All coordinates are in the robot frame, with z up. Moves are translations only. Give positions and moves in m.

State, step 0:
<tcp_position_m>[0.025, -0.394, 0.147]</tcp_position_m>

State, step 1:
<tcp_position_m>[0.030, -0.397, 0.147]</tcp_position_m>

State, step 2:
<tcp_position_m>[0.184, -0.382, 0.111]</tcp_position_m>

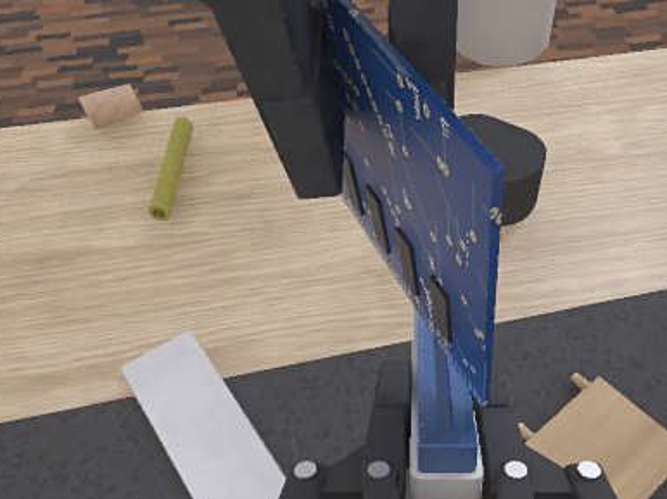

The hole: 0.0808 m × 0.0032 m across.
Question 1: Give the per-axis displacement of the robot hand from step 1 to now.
[0.154, 0.015, -0.036]
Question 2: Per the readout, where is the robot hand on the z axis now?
0.111 m
